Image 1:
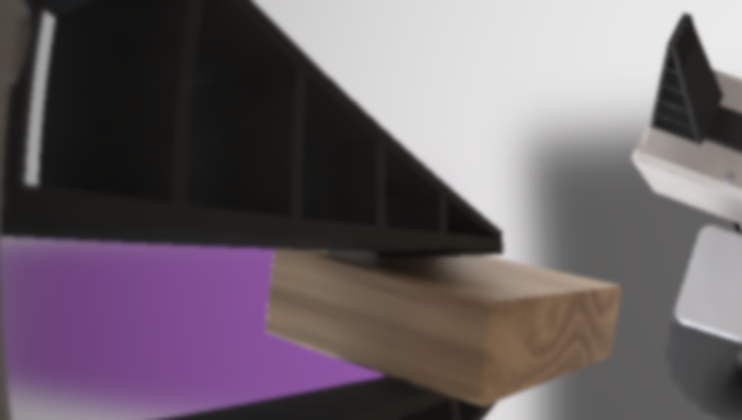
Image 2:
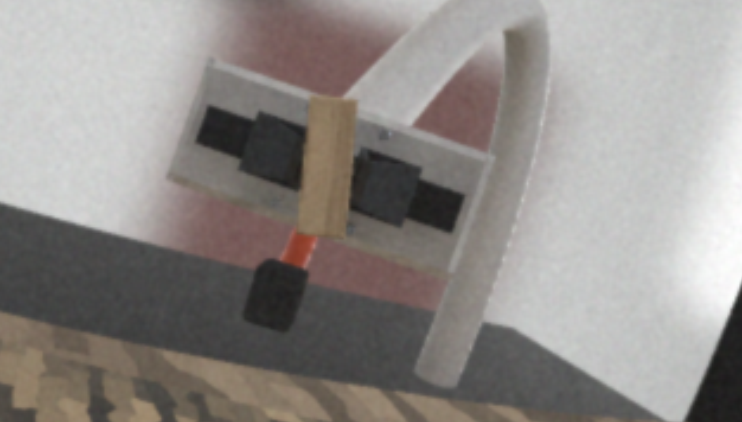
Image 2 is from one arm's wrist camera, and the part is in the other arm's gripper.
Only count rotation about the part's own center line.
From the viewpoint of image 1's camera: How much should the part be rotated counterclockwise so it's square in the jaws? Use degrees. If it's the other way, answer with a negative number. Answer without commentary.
14

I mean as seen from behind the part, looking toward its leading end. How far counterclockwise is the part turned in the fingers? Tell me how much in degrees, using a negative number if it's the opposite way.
-14
